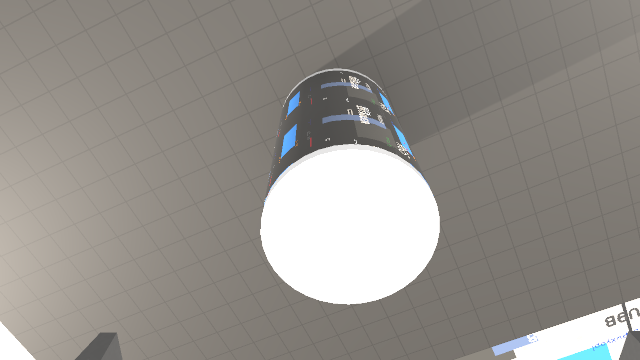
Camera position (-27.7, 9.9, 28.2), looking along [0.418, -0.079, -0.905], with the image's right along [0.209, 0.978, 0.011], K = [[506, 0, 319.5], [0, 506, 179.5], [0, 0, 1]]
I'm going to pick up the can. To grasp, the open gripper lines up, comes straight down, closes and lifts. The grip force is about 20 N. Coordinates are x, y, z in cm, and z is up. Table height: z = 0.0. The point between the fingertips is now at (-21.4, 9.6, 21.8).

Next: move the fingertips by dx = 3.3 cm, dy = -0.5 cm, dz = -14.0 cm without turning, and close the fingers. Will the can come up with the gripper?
Yes

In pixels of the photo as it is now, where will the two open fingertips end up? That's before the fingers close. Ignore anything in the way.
(246, 177) and (435, 177)

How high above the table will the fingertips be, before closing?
7.8 cm
